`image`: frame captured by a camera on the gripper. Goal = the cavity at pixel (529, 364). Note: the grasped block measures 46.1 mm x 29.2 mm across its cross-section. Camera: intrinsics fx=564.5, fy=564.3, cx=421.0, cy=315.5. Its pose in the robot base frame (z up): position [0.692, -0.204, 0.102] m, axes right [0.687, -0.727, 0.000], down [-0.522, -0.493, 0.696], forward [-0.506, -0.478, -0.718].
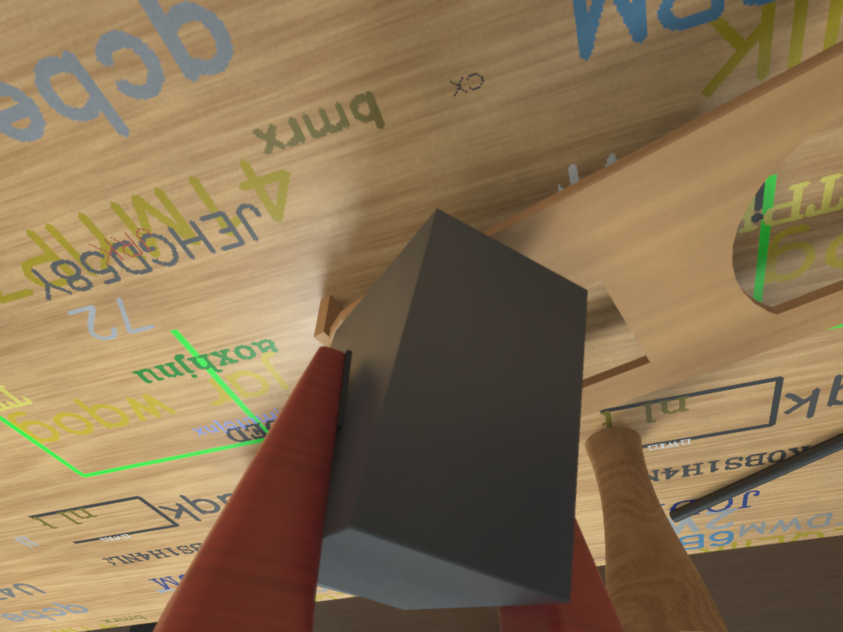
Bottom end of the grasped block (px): (445, 311)
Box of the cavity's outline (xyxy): [408, 280, 650, 428]
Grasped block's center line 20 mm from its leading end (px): (424, 405)
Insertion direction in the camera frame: [0.00, -0.70, 0.72]
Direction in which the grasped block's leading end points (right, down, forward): [0.21, -0.80, 0.56]
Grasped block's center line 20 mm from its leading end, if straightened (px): (449, 395)
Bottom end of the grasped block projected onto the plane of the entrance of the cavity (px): (444, 281)
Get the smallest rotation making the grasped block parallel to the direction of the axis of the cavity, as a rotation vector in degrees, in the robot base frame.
[1, 16, 0]
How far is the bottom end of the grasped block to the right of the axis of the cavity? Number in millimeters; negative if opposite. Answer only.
-16.0
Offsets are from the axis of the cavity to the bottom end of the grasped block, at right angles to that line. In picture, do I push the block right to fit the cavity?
Yes
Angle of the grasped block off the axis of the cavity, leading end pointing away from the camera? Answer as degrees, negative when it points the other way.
-9.0
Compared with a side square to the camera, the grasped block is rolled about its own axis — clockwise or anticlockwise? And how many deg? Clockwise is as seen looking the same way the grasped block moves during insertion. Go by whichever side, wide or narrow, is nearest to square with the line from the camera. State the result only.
22.2° clockwise
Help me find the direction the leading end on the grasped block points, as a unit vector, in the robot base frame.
[0.28, -0.02, -0.96]
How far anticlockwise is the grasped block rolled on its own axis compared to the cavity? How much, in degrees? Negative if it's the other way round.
+26.9
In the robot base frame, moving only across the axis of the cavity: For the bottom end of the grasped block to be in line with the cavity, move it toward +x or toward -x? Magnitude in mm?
4.6 mm -x
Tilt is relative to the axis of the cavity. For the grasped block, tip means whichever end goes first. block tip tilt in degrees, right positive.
13.7
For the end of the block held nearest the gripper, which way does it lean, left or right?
left
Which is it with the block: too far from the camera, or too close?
Too close to the camera, 28.9 mm.
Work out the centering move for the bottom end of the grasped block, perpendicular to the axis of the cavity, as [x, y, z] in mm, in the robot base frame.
[-4.6, -32.7, 0.0]
